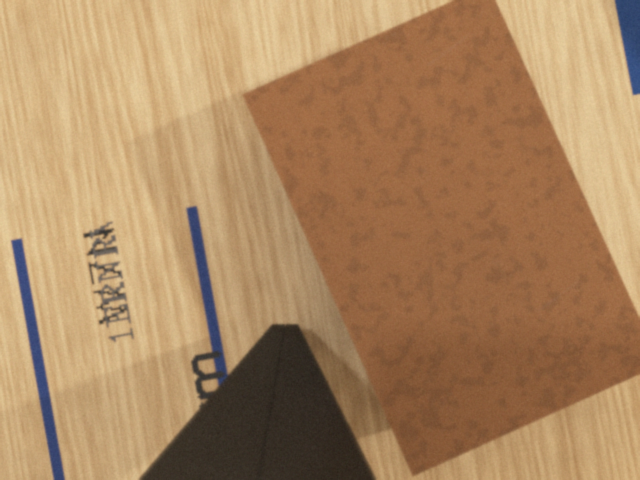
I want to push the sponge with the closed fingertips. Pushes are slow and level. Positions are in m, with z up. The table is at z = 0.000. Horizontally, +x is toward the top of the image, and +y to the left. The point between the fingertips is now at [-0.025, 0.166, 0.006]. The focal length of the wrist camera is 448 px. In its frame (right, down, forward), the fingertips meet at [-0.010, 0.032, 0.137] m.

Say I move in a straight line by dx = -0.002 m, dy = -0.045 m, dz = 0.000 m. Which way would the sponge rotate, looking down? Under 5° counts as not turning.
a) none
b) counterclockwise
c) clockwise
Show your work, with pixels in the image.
The push goes from [285, 344] to [433, 351].
In the image, it goes mostly right.
The center of mass is at [435, 231]. Projected to the push's height, it's at [428, 231].
The push's line passes below the center of mass.
Pushing right, below the center of mass, turns it counterclockwise.
Answer: b

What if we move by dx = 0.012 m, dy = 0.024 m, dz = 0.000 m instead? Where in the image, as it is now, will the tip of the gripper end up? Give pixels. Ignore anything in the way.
[209, 306]
